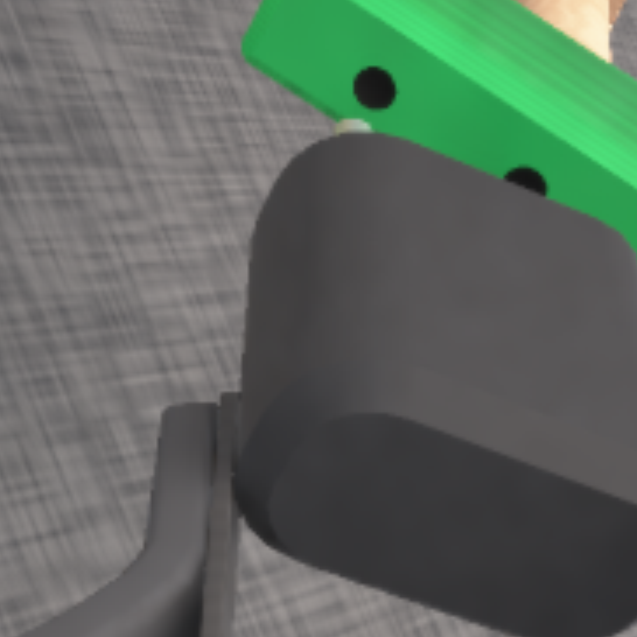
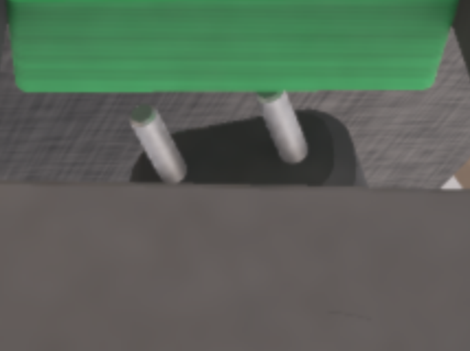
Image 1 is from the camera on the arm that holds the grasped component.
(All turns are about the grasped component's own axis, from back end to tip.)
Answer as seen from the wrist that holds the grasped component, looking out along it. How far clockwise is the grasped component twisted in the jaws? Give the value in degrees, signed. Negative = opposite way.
26

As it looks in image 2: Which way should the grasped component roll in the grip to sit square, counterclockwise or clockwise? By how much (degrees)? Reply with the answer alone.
26° clockwise
